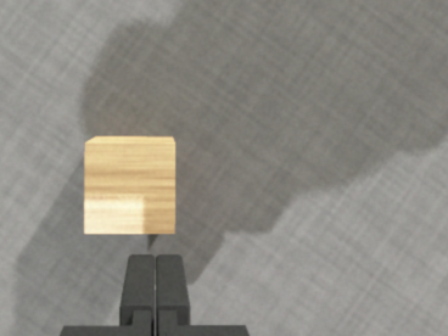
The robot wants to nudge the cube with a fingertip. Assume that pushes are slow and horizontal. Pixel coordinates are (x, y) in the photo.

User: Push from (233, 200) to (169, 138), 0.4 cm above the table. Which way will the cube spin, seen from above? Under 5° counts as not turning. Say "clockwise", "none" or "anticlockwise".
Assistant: anticlockwise
